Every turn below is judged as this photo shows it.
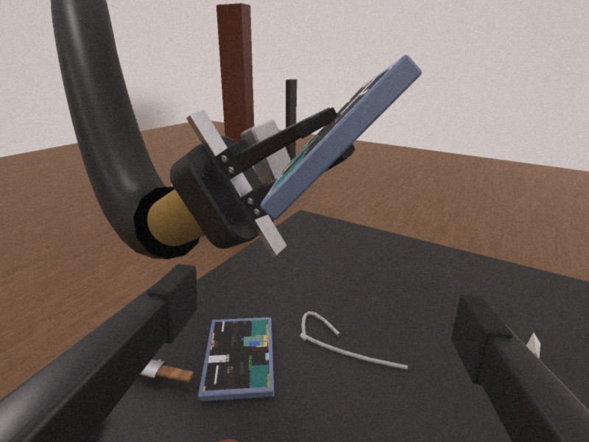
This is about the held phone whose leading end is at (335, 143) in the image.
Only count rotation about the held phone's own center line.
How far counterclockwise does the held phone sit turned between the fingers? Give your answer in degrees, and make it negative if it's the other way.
16
